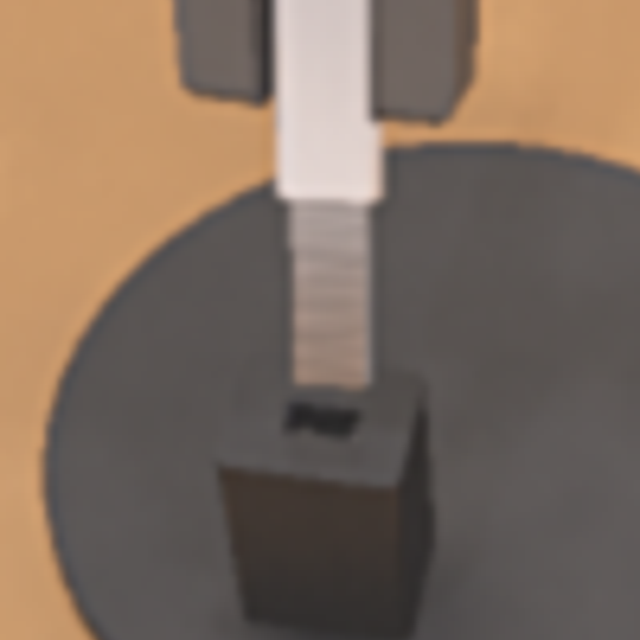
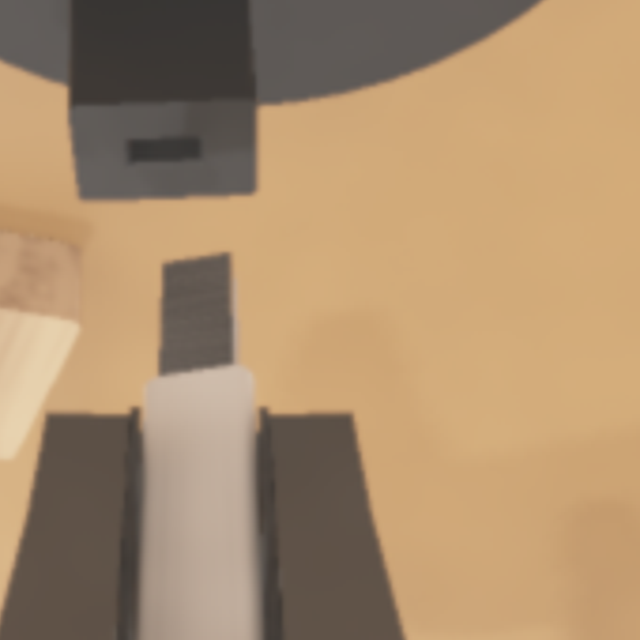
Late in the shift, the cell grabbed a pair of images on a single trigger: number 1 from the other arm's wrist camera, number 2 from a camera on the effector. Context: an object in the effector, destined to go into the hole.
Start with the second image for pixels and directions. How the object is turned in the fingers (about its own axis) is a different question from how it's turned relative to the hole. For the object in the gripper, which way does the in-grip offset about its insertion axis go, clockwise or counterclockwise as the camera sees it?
counterclockwise
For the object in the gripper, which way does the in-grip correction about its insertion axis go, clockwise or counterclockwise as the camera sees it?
clockwise
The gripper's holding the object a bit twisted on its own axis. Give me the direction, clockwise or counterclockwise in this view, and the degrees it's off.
Counterclockwise, 10.9°
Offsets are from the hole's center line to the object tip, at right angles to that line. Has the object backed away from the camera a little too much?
Yes
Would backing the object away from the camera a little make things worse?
Yes
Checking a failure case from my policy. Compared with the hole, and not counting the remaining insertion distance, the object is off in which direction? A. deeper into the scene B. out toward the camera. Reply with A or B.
A
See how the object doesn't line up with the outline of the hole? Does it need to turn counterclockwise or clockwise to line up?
clockwise
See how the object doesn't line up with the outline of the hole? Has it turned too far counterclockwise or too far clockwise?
counterclockwise
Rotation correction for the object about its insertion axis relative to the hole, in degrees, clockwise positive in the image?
+9.0
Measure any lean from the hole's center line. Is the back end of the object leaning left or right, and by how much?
Left, 1.5°
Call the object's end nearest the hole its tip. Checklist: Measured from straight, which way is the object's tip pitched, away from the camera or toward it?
The tip is pitched 21.8° away from the camera.
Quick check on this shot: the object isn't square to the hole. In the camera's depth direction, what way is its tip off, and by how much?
Away from the camera, 21.8°
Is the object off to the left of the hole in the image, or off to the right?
It's off to the right.
